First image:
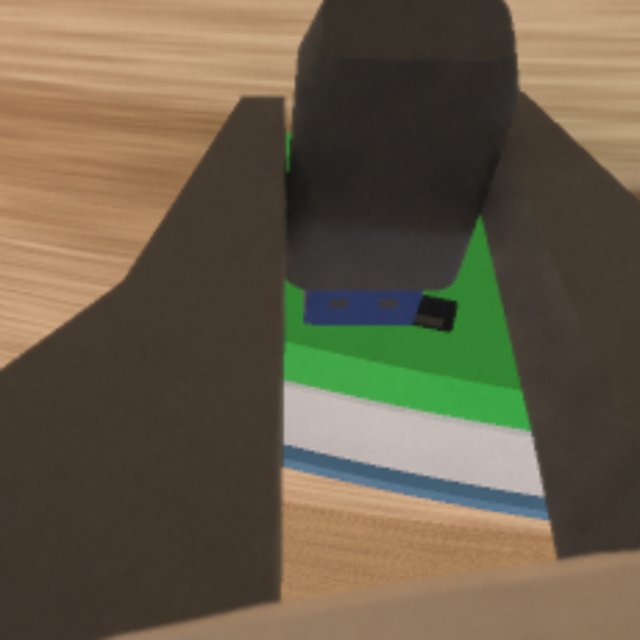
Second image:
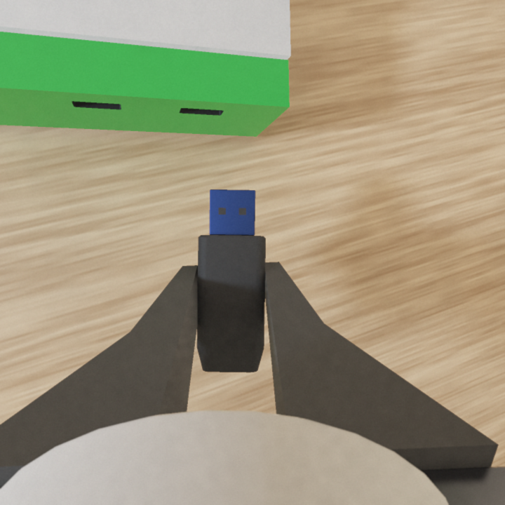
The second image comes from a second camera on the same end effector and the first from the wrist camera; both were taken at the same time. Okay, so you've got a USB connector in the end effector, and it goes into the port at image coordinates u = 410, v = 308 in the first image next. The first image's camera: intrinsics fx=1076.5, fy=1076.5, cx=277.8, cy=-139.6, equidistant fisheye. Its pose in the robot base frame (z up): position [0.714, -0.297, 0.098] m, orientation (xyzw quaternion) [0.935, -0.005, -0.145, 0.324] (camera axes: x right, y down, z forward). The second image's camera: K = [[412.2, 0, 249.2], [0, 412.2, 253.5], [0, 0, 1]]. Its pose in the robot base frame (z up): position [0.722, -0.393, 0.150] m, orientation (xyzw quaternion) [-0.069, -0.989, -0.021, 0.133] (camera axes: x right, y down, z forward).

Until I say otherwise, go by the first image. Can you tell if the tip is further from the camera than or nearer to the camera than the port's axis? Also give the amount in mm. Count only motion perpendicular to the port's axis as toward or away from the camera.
14.2 mm nearer
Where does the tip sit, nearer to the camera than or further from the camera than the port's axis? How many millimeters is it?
14.2 mm nearer
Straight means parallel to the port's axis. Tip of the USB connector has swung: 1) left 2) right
1
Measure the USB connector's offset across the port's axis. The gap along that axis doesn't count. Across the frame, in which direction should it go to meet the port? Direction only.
right
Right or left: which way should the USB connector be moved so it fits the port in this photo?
right
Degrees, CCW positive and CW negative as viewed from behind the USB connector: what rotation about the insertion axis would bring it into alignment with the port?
-15°
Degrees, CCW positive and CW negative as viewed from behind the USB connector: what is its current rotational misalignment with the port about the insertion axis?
15°
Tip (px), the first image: (357, 308)
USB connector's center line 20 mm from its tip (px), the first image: (378, 215)
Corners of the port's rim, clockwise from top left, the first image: (369, 283), (458, 301), (452, 333), (360, 314)
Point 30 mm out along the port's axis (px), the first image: (436, 188)
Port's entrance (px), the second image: (201, 111)
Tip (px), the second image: (232, 190)
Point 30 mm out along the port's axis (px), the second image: (204, 213)
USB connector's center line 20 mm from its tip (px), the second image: (231, 265)
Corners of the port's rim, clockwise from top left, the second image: (180, 107), (224, 110), (220, 115), (179, 113)
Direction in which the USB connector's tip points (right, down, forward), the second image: [0.02, -1.00, -0.02]
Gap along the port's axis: 24.9 mm
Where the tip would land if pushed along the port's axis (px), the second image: (230, 96)
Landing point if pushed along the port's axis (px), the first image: (345, 393)
